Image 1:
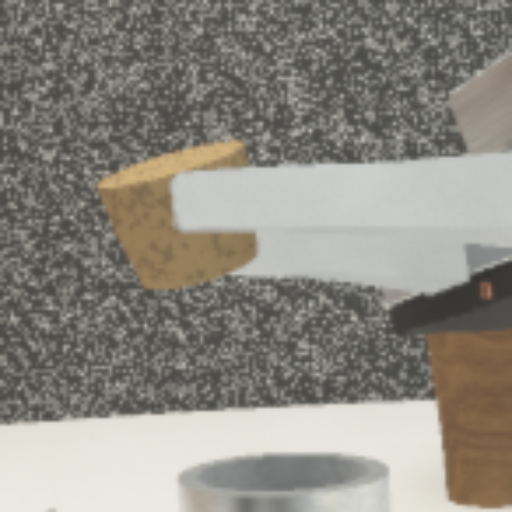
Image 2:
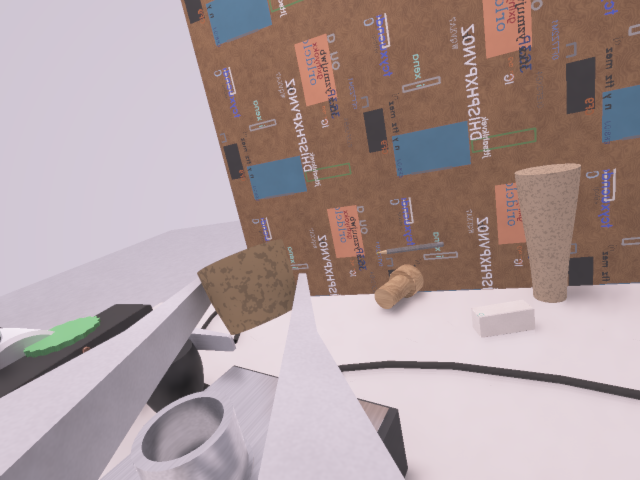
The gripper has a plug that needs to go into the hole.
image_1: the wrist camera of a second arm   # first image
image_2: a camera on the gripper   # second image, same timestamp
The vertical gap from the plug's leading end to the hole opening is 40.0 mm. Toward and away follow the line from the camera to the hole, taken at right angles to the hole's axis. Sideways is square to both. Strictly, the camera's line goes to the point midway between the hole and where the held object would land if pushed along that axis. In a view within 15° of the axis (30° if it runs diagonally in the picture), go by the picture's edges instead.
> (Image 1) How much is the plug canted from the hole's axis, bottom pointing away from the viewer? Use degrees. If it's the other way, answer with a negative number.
18
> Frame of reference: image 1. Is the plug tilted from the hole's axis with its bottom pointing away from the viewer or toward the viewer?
away
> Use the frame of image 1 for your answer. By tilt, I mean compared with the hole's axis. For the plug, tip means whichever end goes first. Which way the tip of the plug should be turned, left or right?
It should be turned to the left.
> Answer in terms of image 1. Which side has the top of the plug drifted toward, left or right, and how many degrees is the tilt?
Left, 12°
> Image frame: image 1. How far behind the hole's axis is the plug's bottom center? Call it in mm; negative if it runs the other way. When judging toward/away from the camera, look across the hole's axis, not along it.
41
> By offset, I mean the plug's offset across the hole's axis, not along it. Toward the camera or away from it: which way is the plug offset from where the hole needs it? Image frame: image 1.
Away
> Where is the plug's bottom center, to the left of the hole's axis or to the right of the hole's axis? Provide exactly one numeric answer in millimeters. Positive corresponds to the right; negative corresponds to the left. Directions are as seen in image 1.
-15
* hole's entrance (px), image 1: (282, 471)
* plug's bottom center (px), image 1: (199, 266)
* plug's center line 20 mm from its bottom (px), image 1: (175, 183)
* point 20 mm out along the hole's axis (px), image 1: (278, 364)
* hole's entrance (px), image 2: (184, 425)
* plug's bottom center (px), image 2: (266, 318)
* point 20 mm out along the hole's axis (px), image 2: (168, 384)
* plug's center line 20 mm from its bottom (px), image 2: (245, 268)
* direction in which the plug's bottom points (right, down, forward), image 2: [0.39, 0.92, -0.06]
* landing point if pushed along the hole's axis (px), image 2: (290, 407)
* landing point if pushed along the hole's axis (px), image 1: (209, 439)
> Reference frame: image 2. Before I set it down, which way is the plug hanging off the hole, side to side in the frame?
Right
